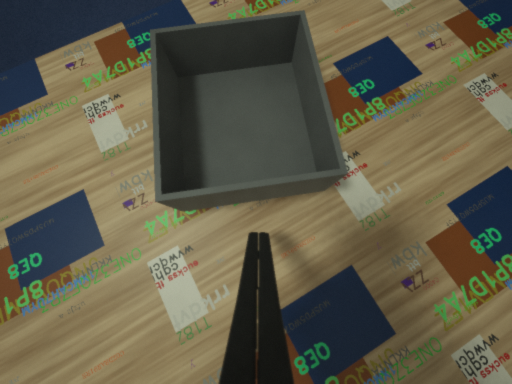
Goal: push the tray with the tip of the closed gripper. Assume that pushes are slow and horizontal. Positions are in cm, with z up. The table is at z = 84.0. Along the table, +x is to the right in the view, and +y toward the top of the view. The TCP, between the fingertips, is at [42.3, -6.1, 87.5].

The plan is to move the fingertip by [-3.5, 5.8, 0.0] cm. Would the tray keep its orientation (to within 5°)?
No
